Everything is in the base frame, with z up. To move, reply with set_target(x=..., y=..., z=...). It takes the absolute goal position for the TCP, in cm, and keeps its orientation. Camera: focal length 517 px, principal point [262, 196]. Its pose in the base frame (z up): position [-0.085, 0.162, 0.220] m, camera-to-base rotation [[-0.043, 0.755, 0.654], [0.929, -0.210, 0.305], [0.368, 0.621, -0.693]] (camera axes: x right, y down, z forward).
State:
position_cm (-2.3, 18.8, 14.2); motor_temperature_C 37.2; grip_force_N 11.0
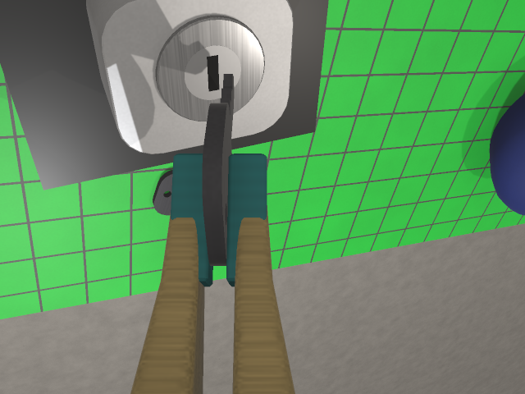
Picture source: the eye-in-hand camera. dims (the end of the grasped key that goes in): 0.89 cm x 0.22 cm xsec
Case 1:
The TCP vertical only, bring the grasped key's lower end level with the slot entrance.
set_target(x=-2.3, y=18.8, z=13.5)

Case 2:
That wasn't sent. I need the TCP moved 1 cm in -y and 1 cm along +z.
set_target(x=-2.3, y=17.8, z=15.2)
